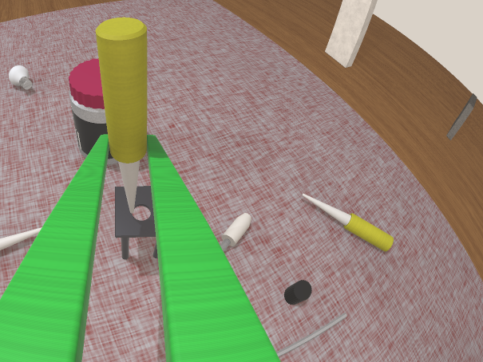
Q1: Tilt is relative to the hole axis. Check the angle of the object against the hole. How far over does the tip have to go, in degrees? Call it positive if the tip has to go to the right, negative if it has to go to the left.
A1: -2°

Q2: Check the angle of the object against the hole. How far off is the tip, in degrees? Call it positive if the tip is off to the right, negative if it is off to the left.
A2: +2°

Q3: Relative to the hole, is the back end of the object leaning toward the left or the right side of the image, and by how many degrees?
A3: Toward the left side, 2 degrees

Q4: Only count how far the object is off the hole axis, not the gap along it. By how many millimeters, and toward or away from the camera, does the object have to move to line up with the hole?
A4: 3.1 mm away from the camera.

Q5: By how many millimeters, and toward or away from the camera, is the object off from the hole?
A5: 3.1 mm toward the camera.

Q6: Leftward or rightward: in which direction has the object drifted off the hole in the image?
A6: Leftward

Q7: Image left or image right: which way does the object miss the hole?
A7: Image left
